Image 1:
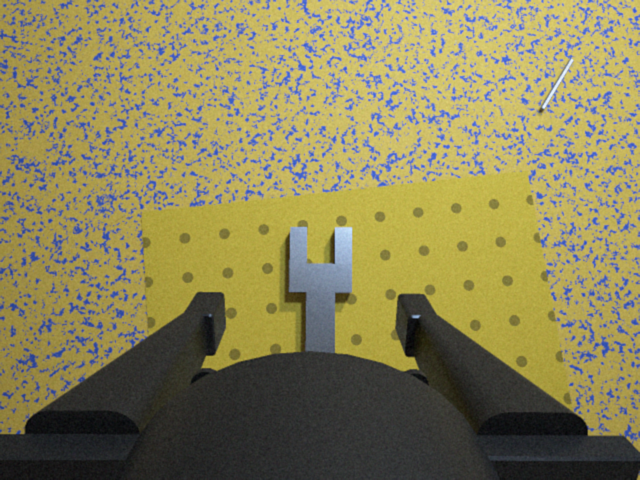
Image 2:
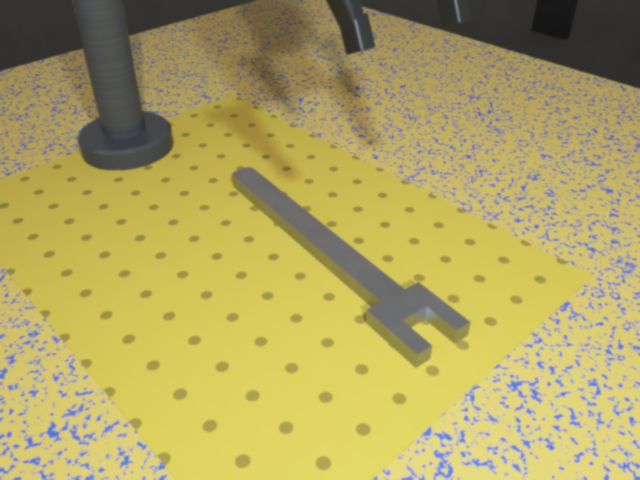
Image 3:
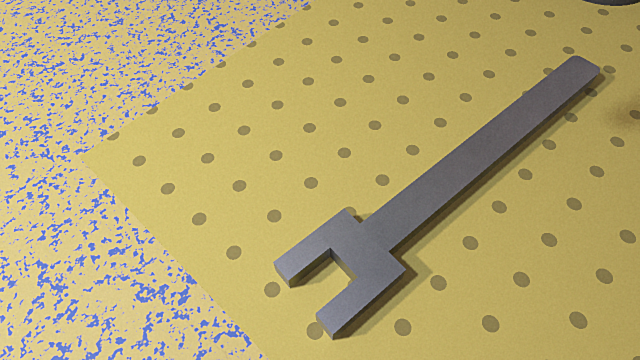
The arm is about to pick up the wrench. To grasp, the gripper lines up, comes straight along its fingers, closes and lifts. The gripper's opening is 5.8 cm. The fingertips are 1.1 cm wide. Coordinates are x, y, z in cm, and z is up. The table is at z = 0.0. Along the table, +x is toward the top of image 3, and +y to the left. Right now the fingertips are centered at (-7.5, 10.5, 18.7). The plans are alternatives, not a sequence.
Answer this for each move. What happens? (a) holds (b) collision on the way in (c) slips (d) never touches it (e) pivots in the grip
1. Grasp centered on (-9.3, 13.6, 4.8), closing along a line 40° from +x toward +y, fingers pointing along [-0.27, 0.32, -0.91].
d
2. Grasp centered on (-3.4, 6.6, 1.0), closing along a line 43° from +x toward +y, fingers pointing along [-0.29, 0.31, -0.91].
a
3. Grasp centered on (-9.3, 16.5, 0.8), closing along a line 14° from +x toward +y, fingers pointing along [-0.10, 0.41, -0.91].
e
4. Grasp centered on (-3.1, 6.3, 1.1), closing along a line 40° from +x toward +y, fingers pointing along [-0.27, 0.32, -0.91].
a
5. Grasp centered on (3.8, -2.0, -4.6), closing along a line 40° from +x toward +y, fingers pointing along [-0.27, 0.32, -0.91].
b
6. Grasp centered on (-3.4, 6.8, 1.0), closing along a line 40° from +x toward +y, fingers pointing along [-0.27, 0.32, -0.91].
a
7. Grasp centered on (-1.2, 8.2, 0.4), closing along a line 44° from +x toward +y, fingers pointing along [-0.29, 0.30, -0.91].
b
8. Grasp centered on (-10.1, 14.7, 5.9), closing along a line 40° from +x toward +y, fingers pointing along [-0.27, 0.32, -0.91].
d
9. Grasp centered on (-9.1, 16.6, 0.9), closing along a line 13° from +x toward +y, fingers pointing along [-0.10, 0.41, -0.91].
e
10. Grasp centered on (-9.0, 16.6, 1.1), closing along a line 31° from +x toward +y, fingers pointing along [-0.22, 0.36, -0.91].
b
